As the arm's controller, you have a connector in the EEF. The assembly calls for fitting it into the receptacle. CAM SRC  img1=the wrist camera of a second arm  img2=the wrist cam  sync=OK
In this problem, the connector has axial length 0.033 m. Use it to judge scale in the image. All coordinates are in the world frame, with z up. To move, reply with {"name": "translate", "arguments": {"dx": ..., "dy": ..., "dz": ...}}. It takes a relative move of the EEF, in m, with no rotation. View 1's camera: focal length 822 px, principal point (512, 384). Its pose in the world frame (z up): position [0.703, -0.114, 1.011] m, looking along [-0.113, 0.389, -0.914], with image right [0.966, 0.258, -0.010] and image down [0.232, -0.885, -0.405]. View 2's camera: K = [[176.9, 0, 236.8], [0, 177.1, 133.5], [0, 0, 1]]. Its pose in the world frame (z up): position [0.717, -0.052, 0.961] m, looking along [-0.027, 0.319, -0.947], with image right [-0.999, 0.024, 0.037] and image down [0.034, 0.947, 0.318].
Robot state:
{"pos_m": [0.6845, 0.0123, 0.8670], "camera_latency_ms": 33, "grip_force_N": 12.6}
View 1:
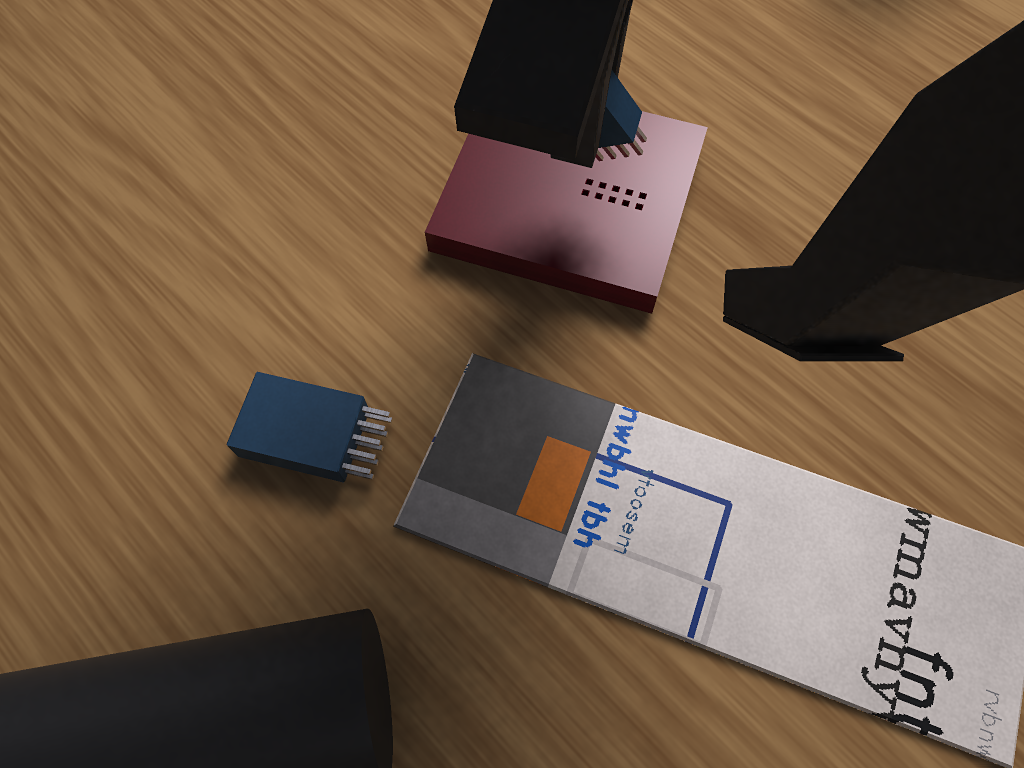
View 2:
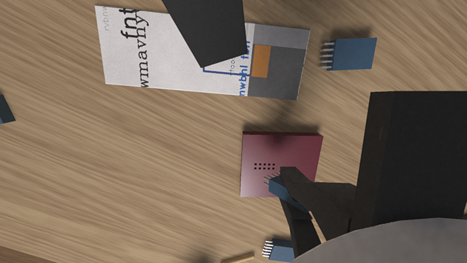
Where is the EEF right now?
[0.6845, 0.0123, 0.8670]

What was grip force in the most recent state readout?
12.6 N

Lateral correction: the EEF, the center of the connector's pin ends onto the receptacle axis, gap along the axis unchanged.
{"name": "translate", "arguments": {"dx": 0.0010, "dy": 0.0023, "dz": 0.0000}}
